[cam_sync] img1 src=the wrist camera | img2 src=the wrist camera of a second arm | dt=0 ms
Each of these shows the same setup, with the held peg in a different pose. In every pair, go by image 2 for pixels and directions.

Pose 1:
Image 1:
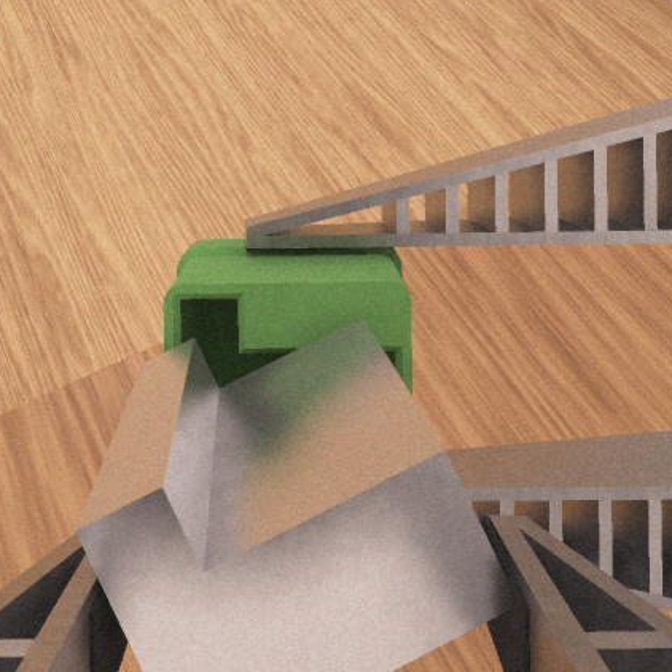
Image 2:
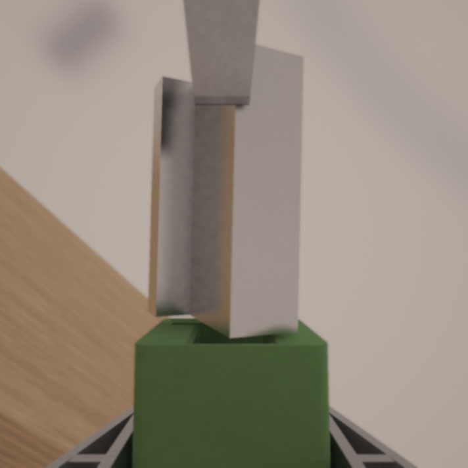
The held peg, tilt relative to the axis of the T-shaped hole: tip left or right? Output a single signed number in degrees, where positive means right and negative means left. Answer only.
-1
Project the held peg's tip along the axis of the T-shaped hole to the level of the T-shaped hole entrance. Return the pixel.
(231, 328)
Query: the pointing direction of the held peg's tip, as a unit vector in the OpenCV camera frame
[-0.02, 1.00, -0.02]

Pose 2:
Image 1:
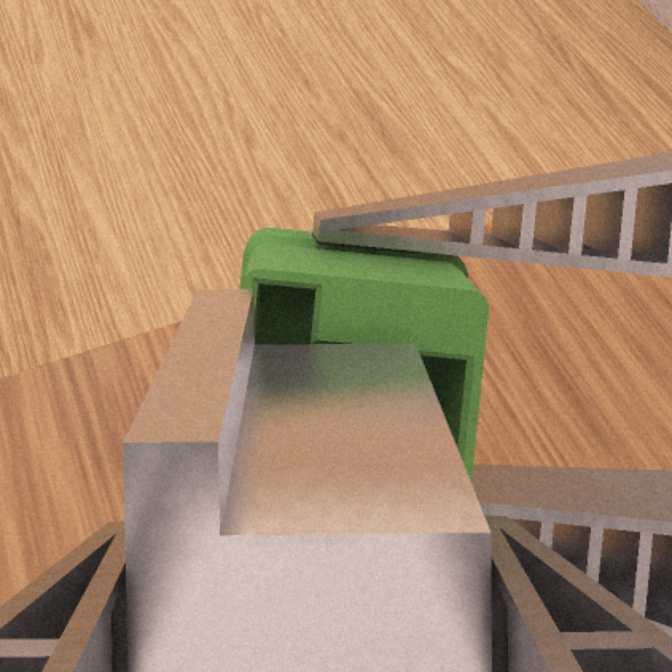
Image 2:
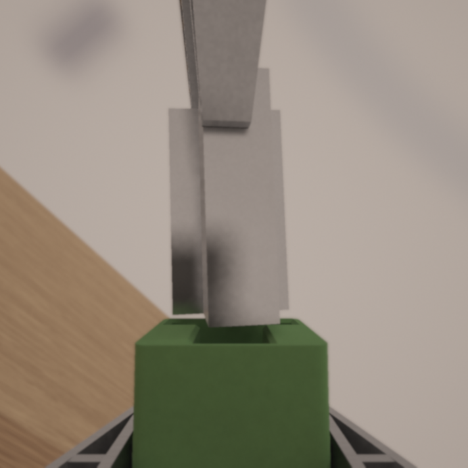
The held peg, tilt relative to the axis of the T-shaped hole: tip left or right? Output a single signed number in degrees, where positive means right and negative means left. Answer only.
2
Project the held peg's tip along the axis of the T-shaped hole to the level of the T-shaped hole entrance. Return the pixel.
(235, 324)
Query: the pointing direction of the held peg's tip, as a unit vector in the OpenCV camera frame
[0.03, 1.00, -0.08]
